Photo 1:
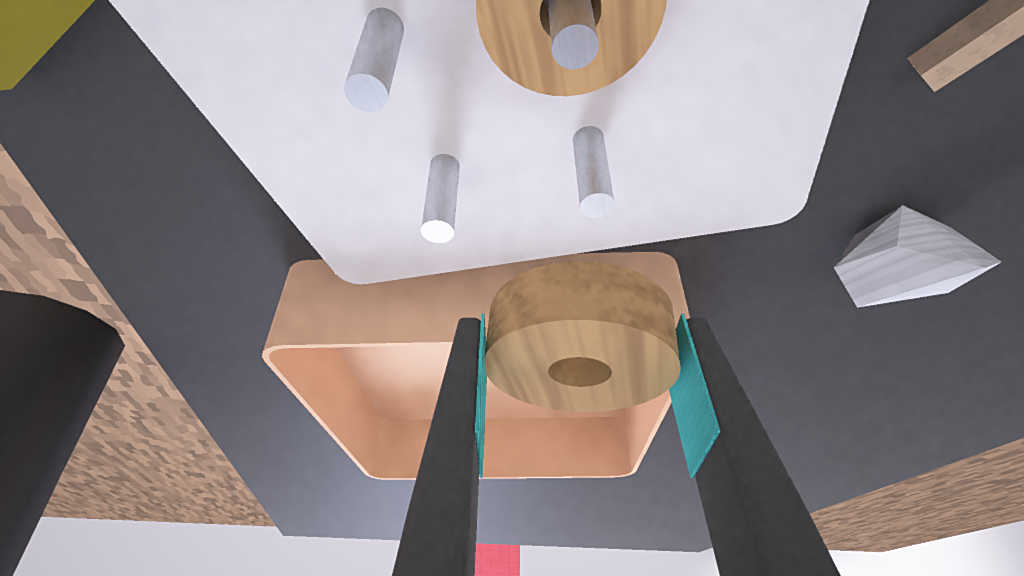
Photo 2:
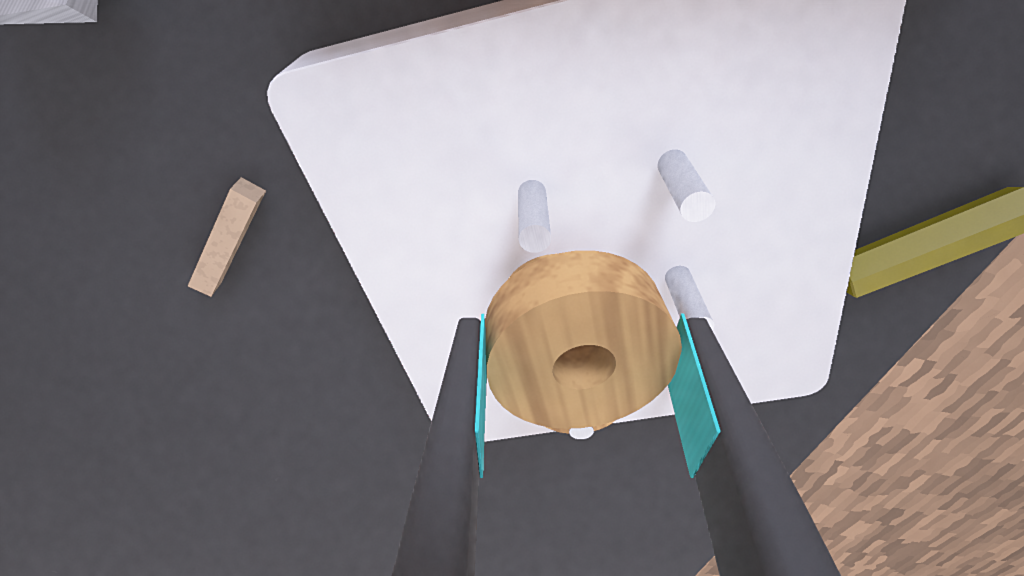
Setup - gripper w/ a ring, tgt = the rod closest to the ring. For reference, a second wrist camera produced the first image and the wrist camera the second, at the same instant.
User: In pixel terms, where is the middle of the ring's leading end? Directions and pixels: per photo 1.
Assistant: (579, 317)
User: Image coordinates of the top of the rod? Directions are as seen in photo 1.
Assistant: (597, 206)
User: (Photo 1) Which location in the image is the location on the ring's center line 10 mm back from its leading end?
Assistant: (579, 358)
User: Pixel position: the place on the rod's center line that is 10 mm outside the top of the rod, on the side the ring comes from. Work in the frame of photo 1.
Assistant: (601, 235)
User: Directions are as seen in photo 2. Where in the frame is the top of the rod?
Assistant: (535, 239)
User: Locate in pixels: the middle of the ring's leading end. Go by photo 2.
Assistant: (573, 323)
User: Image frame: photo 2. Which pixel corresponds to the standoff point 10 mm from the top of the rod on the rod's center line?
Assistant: (536, 259)
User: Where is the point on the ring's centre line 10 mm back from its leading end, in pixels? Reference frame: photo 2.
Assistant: (581, 355)
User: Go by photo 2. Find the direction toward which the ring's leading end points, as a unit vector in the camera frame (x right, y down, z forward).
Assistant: [-0.08, -0.61, 0.79]
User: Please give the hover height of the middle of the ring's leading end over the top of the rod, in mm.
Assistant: 34.3 mm
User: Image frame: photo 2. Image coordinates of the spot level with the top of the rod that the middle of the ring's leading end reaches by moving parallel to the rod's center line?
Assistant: (561, 239)
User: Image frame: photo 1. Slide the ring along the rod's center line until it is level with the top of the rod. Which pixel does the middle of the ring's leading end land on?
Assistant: (569, 205)
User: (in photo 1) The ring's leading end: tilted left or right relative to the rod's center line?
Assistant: right
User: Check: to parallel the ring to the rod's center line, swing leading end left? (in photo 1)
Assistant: yes
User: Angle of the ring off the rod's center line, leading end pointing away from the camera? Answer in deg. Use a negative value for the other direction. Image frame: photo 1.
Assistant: 1
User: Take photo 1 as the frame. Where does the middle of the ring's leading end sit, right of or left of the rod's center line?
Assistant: left
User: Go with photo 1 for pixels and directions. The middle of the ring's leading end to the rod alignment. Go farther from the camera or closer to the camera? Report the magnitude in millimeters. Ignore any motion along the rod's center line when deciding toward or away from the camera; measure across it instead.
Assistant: farther, 1.6 mm
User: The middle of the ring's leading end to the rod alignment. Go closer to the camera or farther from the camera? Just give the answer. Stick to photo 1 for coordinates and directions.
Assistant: farther
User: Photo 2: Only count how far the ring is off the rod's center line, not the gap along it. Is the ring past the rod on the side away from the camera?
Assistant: Yes
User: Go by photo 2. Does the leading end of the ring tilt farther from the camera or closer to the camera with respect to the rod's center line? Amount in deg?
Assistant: closer, 1°
